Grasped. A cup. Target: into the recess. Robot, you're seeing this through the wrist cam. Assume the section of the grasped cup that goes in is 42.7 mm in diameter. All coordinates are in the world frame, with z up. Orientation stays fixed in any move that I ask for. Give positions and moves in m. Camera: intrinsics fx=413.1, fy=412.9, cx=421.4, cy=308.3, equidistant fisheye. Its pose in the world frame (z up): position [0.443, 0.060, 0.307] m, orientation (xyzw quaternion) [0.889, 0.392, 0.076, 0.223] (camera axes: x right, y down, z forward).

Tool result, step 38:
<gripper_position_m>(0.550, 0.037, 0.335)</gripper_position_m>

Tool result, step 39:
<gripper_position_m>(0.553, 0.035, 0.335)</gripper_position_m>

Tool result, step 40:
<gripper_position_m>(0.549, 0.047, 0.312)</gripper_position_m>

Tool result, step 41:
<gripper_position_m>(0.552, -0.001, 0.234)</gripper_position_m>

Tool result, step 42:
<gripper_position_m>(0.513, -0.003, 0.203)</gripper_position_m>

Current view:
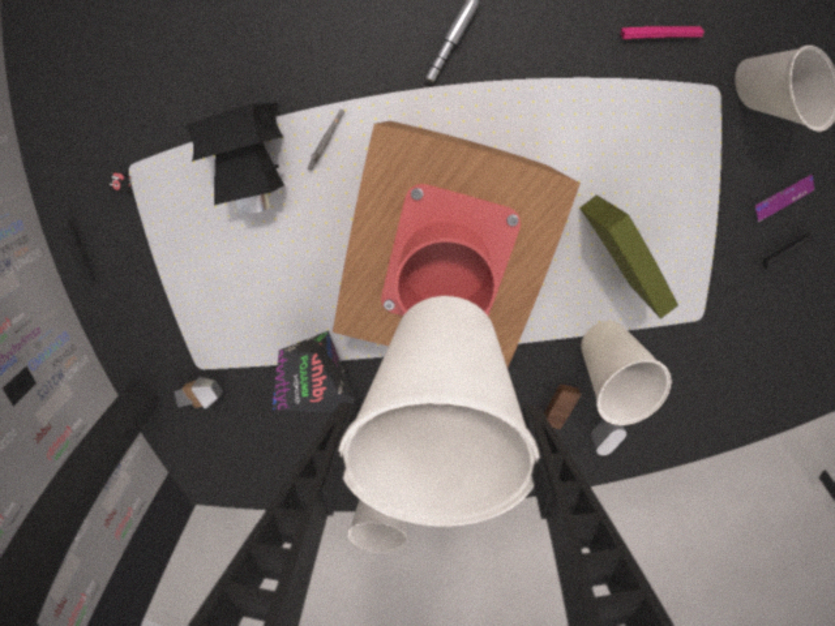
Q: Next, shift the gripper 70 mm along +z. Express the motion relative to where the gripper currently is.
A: (0.000, 0.000, 0.070)

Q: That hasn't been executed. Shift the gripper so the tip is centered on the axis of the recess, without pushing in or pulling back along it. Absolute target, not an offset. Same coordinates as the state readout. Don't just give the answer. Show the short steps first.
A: Now at (0.513, -0.003, 0.203)
Move by (-0.009, 0.009, 0.000)
x: 0.513 - 0.009 = 0.504
y: -0.003 + 0.009 = 0.006
z: 0.203 + 0.000 = 0.203
Answer: (0.504, 0.006, 0.203)

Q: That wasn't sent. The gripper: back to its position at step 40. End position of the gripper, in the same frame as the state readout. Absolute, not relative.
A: (0.549, 0.047, 0.312)
